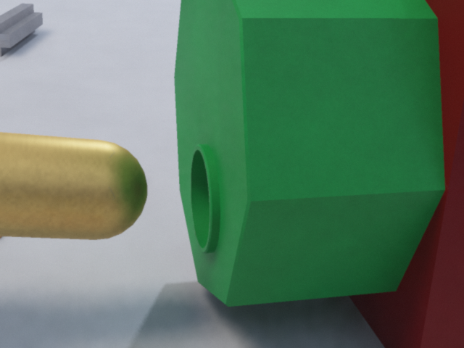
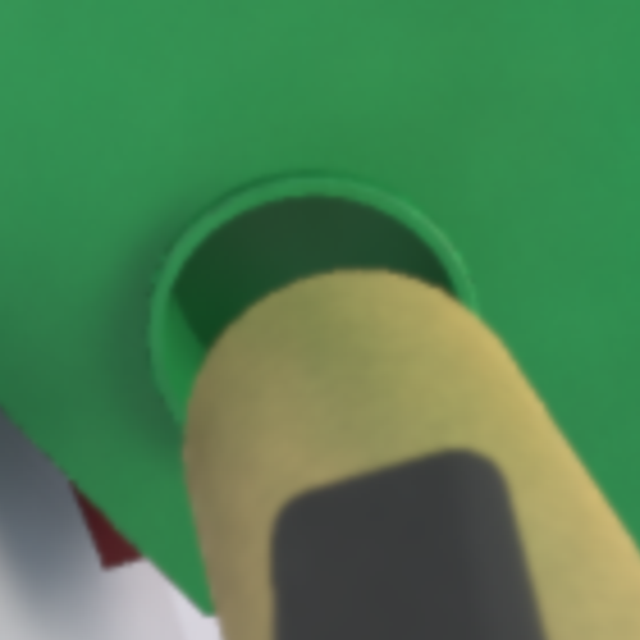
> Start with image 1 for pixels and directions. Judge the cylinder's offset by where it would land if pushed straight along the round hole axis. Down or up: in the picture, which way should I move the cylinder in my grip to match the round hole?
down
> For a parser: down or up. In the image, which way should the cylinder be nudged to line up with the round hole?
down
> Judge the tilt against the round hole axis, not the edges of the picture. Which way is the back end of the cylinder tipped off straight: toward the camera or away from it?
The back end is tipped toward the camera.
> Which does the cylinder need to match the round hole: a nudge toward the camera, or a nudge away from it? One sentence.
It needs a nudge toward the camera.
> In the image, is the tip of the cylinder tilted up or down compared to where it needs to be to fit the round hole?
down
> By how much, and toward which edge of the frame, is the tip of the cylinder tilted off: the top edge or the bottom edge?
6° toward the bottom edge
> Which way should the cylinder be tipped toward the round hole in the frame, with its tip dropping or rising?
rising
